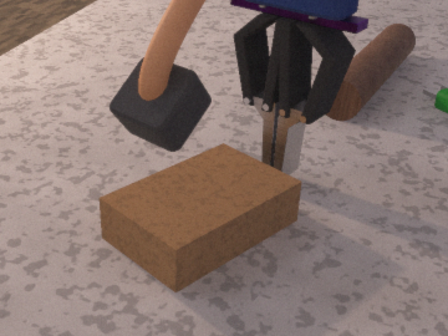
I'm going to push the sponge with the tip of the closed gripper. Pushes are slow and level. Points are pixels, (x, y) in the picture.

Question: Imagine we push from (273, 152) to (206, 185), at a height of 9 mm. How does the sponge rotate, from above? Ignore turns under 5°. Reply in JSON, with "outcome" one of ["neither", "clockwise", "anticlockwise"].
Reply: {"outcome": "anticlockwise"}
